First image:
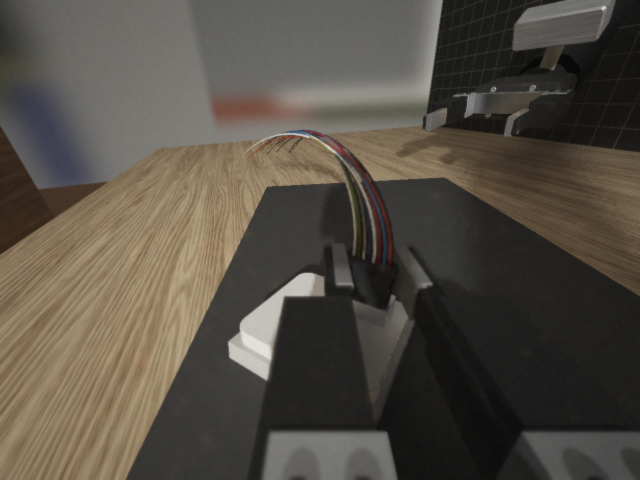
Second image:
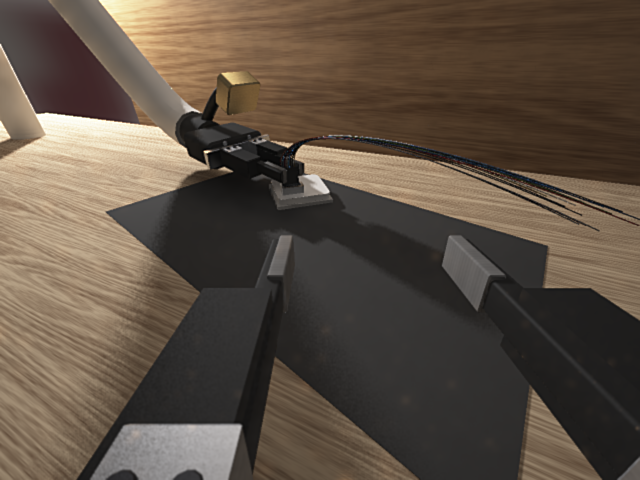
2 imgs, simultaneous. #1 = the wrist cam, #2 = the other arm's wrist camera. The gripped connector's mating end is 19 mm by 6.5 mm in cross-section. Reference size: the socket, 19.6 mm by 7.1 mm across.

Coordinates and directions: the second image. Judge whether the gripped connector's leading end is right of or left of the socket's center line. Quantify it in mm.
left, 2 mm
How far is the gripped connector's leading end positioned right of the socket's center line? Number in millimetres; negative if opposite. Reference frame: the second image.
-2
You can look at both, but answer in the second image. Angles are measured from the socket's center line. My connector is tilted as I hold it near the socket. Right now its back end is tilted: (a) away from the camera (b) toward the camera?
a
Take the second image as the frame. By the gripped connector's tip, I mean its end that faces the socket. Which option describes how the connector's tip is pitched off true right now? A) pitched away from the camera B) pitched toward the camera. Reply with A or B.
B
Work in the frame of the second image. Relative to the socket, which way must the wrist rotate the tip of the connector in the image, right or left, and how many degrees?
Left, 6 degrees
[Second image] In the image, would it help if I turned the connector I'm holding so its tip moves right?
No
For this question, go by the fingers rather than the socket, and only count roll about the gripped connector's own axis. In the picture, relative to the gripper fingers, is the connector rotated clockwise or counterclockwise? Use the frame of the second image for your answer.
It's rotated clockwise.
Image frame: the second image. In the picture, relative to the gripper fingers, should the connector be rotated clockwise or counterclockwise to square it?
It should be rotated counterclockwise.
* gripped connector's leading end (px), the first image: (365, 295)
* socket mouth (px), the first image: (363, 294)
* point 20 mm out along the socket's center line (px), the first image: (367, 252)
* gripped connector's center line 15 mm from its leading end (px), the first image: (370, 266)
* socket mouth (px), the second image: (292, 184)
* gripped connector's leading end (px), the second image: (290, 183)
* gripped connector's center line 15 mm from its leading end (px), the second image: (288, 170)
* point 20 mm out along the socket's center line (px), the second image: (291, 167)
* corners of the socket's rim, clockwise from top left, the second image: (282, 184), (300, 182), (301, 185), (283, 187)
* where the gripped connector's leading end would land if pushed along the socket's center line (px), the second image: (290, 184)
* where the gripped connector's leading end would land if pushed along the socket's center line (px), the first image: (365, 298)
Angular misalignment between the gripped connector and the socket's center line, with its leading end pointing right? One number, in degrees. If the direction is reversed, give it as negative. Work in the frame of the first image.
-4
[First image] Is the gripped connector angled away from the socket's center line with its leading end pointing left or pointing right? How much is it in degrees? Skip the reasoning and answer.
left, 4°
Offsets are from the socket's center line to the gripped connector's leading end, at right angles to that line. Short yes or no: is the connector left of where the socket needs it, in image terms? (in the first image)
No
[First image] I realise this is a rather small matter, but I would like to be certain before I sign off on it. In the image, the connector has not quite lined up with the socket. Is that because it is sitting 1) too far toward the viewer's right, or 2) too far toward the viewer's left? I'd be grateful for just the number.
1
